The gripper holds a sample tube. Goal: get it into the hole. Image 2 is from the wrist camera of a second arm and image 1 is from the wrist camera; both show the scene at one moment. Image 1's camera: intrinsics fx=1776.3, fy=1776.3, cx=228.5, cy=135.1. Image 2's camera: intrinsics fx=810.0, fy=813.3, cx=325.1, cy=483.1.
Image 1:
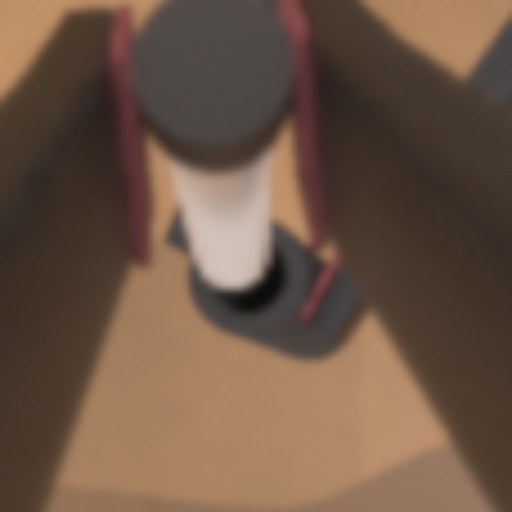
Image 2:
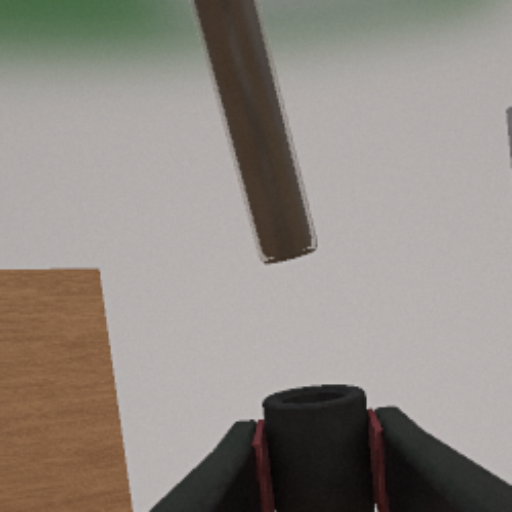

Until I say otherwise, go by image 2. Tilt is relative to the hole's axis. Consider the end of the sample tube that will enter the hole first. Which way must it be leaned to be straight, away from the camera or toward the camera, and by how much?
Toward the camera, 5.3°
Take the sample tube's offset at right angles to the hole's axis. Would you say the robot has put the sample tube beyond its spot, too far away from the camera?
No
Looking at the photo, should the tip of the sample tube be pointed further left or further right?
It should be pointed further left.
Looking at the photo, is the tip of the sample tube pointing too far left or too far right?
It's pointing too far right.
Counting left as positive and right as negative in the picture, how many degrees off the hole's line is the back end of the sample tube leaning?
8.8°
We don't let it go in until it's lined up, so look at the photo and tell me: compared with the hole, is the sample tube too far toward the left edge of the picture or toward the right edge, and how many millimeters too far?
Toward the left edge, 1.5 mm
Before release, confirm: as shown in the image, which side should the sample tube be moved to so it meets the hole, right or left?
Right
